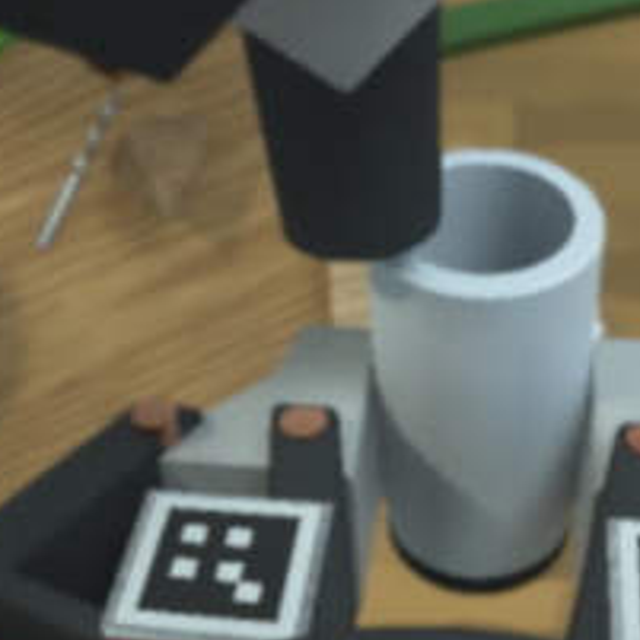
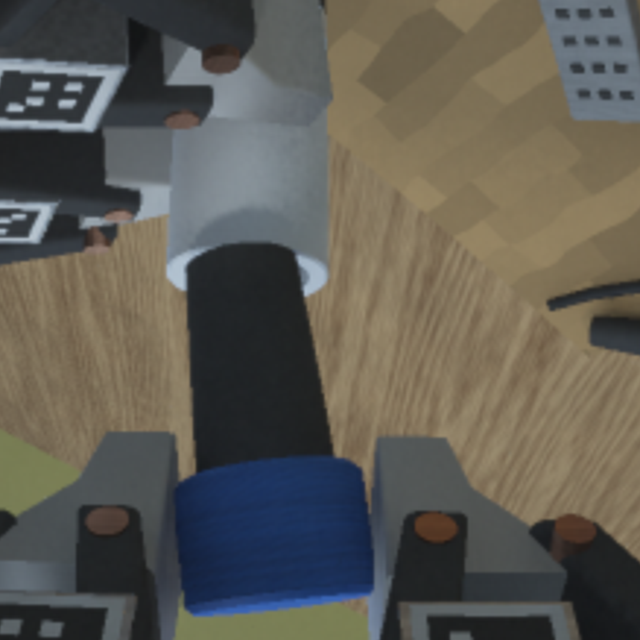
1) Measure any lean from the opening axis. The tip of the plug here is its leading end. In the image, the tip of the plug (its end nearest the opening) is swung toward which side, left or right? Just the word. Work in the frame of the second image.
left
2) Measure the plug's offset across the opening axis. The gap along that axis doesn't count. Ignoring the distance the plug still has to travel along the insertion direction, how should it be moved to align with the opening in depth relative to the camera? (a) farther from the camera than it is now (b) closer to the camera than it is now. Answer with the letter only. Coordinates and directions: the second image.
a
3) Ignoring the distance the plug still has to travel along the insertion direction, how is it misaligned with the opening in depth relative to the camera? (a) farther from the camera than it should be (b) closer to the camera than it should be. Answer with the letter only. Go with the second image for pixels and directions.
b
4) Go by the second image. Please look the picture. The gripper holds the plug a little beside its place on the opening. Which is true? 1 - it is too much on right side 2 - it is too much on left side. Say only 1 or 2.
2
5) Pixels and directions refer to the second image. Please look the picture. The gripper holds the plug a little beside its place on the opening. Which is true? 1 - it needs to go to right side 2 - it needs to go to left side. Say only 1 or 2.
1
